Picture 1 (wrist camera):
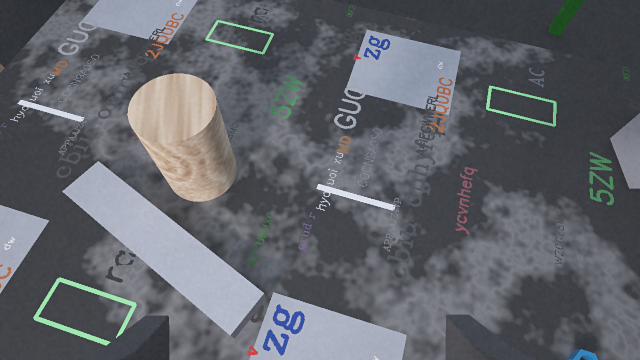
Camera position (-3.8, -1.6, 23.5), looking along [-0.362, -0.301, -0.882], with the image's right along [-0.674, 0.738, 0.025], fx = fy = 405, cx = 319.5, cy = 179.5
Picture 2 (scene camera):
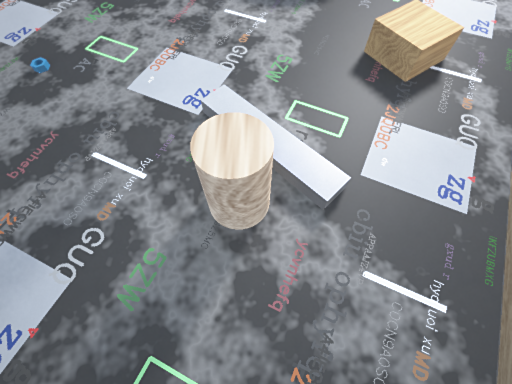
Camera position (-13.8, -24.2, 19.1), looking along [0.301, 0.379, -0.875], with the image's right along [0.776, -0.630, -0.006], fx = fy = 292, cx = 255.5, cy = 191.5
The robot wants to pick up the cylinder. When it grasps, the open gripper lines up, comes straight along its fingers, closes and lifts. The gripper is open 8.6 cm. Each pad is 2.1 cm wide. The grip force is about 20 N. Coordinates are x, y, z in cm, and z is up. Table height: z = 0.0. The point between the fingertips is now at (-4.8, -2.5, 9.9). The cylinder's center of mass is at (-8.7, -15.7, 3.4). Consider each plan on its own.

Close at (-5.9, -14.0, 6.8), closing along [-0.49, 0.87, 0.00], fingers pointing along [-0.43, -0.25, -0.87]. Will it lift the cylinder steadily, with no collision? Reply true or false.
false

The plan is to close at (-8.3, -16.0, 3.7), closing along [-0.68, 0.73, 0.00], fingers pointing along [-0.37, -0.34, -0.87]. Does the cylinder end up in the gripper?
Yes.

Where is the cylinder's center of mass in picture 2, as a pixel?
(236, 176)

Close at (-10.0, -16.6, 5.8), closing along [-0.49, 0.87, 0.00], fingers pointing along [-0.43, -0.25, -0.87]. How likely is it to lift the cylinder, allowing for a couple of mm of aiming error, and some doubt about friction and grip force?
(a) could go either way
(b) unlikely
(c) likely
c

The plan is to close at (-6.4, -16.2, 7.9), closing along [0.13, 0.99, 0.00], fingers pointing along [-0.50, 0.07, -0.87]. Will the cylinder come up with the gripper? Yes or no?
No

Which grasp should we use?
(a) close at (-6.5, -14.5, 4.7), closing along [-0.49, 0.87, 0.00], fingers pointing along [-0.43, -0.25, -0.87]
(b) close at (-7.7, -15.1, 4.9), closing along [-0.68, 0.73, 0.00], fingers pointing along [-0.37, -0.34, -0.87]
(b)

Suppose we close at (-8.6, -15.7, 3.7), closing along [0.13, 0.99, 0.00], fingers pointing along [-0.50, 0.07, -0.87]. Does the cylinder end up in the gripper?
Yes

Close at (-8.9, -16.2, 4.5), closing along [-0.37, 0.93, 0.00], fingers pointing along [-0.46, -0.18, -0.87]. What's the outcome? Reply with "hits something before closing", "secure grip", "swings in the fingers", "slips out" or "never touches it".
secure grip

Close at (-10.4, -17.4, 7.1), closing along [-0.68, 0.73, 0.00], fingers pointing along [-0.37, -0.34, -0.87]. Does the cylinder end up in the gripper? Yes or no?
No

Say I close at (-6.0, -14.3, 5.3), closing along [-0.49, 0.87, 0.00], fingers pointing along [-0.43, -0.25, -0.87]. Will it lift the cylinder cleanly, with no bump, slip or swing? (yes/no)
no

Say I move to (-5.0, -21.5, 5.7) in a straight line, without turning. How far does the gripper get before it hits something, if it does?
About 14.6 cm

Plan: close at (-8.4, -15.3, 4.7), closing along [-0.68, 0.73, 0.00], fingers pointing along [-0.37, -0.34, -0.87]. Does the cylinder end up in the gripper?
Yes
